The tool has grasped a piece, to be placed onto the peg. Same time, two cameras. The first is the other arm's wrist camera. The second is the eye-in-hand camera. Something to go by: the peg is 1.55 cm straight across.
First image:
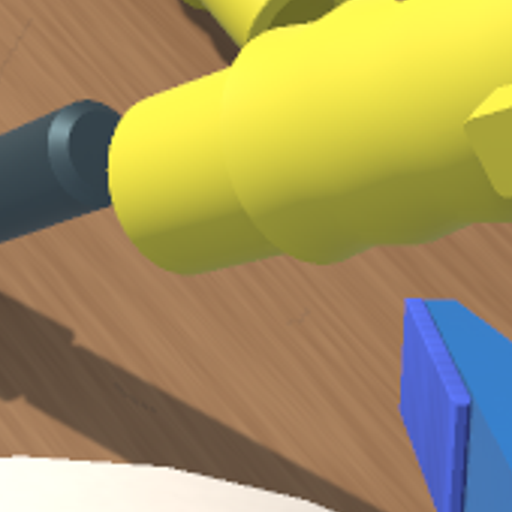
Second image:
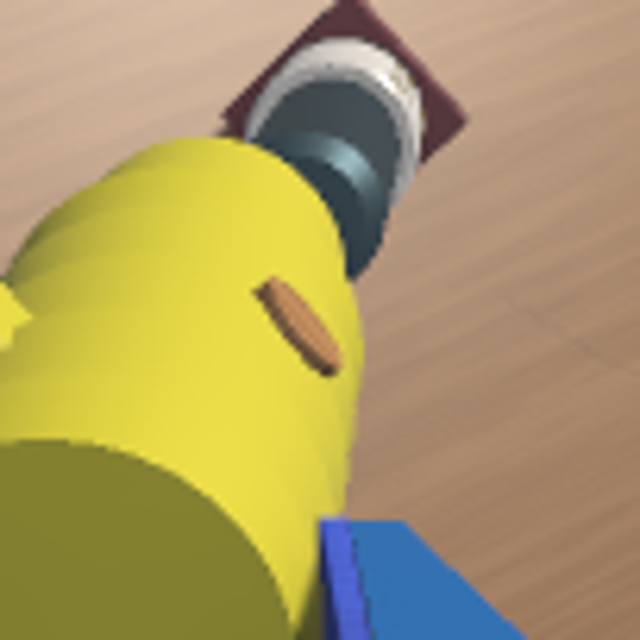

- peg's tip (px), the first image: x=102, y=150
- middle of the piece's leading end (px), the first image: x=178, y=185
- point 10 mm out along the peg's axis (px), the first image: x=143, y=134
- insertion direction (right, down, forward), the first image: [-0.60, 0.13, 0.79]
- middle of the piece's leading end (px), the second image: x=205, y=275
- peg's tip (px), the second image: x=301, y=218
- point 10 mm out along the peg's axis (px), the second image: x=293, y=236
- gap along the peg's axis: 14.0 mm
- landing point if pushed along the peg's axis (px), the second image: x=220, y=248
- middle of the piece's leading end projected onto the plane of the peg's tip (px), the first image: x=119, y=205
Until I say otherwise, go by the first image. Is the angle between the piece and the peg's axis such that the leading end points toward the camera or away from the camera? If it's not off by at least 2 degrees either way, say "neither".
toward
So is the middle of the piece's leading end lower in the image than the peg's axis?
yes
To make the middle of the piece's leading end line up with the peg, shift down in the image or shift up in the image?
up
